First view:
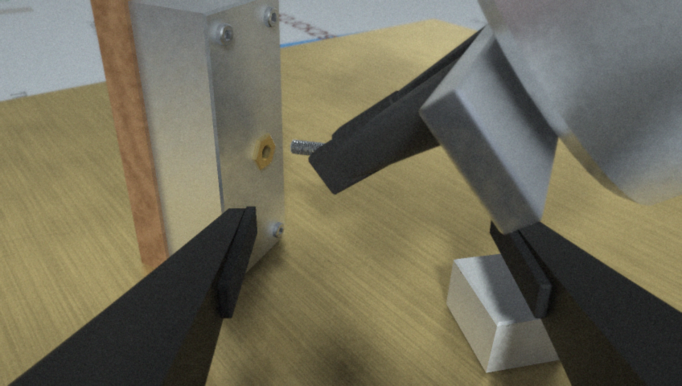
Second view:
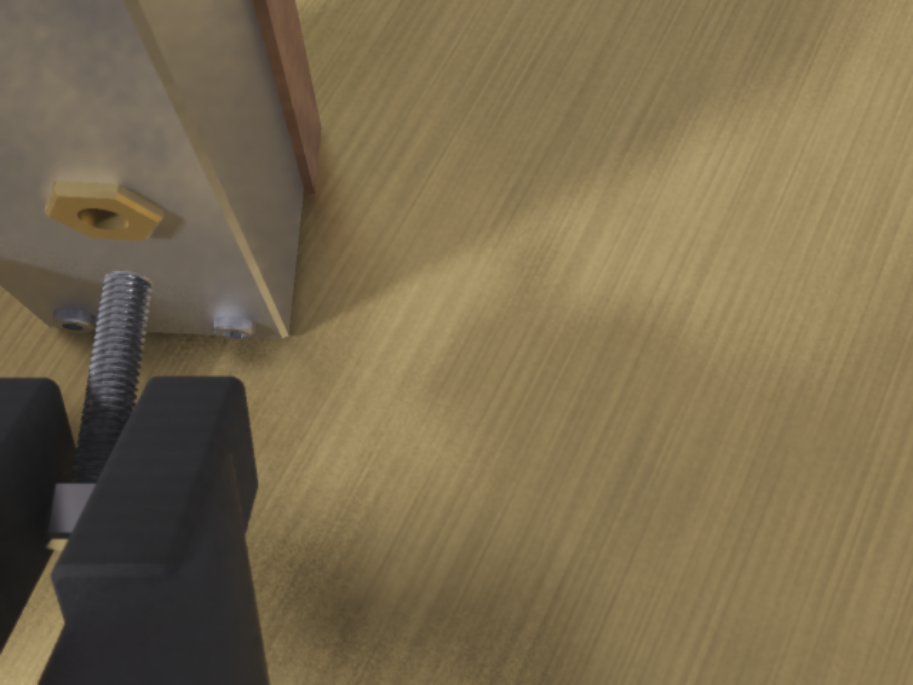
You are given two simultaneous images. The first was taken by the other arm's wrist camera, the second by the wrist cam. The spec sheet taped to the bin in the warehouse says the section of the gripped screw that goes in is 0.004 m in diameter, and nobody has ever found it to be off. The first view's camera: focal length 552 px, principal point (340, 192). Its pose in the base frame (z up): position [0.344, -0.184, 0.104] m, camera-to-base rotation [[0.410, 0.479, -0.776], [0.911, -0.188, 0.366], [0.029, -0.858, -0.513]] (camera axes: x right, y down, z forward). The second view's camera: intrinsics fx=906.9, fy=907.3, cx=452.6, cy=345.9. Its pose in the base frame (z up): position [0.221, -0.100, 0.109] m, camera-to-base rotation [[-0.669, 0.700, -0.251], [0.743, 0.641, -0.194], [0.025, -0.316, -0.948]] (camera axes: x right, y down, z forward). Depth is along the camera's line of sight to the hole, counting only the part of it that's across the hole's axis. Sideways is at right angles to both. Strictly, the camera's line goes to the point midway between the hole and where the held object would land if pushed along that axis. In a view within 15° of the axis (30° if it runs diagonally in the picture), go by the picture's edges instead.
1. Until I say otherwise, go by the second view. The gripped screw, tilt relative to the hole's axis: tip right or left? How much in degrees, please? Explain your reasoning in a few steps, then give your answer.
Tip at (128, 281)
10 mm back along its center line: (111, 392)
If it were straight, that would be at (109, 396)
The difference has a component of 1.3 px right
At about 13.33 px/mm, that's 1.3 / 13.33 = 0.1 mm
Its tail end leans asin(0.1 / 10) = 1° that way, so its tip points left
Final answer: left, 1°
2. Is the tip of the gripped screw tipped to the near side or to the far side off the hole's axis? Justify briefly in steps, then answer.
If it were straight, the gripped screw would be seen about 70° from end-on
It's seen about 63° from end-on
Its tail end leans 70 - 63 = 7° to the near side, so its tip points to the far side
Final answer: far side
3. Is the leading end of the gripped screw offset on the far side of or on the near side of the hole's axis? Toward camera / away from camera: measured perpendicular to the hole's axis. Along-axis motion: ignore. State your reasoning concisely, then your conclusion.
The second view: tip at (128, 281), hole at (103, 219)
The first view: tip at (293, 146), hole at (266, 152)
Let g be the gap along the axis, d the offset away from the second view's camera, and s the offset to the right in the second view
s ≈ 2.9 mm
In the second view it looks 4.6 mm out along the axis: 0.92 g + 0.4 d - 0.01 s = 4.6
In the first view it looks -3.4 mm across the axis (down is positive): 0.99 d - 0.17 s = -3.4
Solving: g = 6.3 mm, d = -2.9 mm
Final answer: near side
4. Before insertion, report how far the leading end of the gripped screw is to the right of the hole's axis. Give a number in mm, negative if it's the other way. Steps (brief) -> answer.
Tip at (128, 281), hole at (103, 219)
Gap along the axis ≈ 6.4 mm
Pushed straight in, it lands at (140, 212)
Its miss has a component of 35.3 px right
Scale that way ≈ 12.32 px/mm
Offset = 35.3 / 12.32 = 2.9 mm
Final answer: 2.9
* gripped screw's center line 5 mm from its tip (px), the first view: (309, 148)
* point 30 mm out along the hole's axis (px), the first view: (367, 178)
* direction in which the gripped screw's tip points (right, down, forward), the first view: [-0.92, -0.14, 0.37]
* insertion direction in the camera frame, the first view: [-0.90, -0.25, 0.36]
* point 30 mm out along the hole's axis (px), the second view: (39, 570)
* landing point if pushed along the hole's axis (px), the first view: (273, 141)
